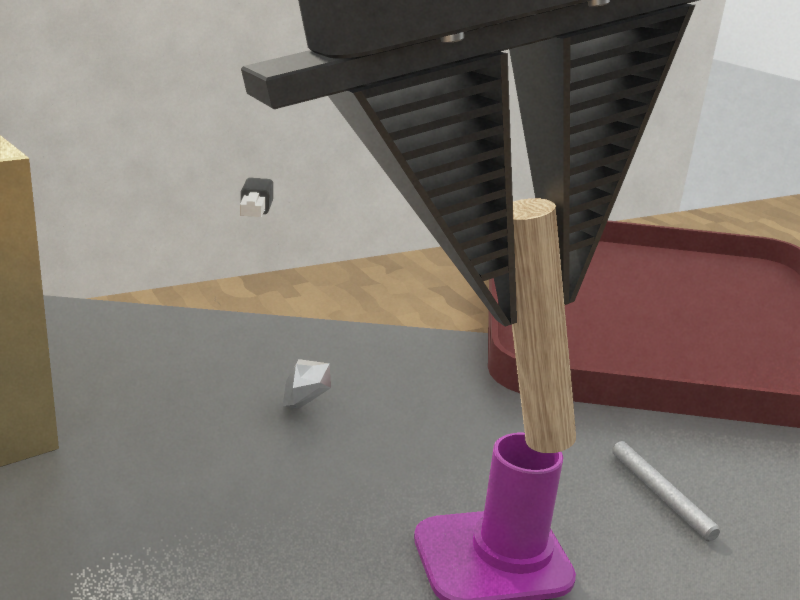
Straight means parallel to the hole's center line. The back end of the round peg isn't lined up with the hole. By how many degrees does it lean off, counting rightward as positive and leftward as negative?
-13°

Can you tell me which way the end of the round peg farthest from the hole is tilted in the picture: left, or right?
Left

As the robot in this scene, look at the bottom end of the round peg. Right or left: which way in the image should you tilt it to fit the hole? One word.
left

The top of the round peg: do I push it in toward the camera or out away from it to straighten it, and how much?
Out away from the camera, 4 degrees

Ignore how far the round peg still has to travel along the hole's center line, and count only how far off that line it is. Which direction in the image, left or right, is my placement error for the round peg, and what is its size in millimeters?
Right, 5.2 mm

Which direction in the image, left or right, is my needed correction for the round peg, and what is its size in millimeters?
Left, 5.2 mm

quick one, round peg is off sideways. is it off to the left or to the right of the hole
to the right

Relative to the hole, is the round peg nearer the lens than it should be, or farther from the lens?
Nearer

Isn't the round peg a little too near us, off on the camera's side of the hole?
Yes
